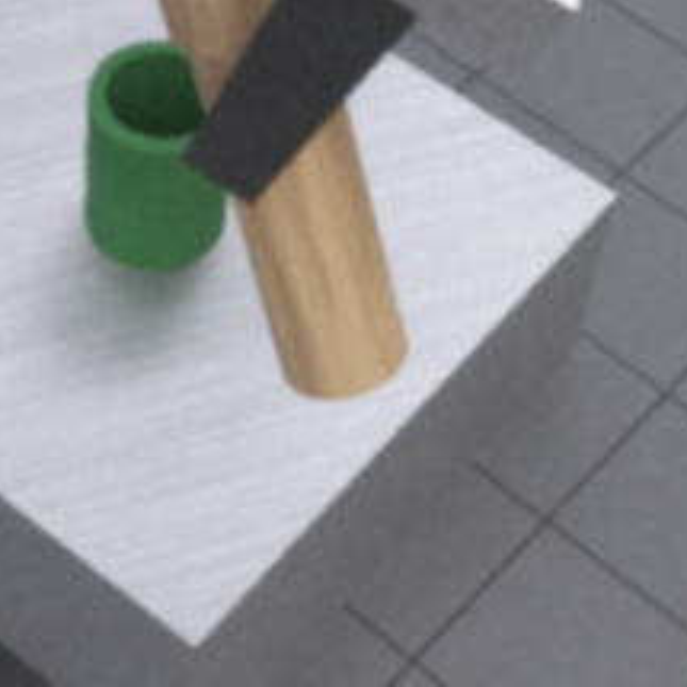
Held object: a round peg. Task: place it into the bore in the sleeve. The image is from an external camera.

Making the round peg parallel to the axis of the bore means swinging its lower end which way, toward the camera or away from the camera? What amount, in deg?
Away, 13 deg
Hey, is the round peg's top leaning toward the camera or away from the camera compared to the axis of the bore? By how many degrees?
Away, 13 deg
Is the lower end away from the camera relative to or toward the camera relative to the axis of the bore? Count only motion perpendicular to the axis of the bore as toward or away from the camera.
Toward
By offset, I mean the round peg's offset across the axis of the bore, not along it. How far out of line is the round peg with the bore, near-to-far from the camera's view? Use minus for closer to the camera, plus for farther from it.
-32.6 mm
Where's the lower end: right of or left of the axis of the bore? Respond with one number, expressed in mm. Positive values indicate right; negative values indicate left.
16.7
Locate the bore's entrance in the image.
[162, 94]
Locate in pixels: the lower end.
[344, 355]
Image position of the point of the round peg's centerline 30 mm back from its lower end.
[254, 27]
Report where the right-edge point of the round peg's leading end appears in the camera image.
[408, 347]
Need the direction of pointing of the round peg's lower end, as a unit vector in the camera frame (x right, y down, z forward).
[0.21, 0.84, 0.50]
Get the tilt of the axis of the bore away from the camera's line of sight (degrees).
42 deg
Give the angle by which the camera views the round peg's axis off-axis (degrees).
50 deg
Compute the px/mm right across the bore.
11.5
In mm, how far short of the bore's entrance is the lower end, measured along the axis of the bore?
9.6 mm
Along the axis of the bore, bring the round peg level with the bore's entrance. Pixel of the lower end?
[333, 429]
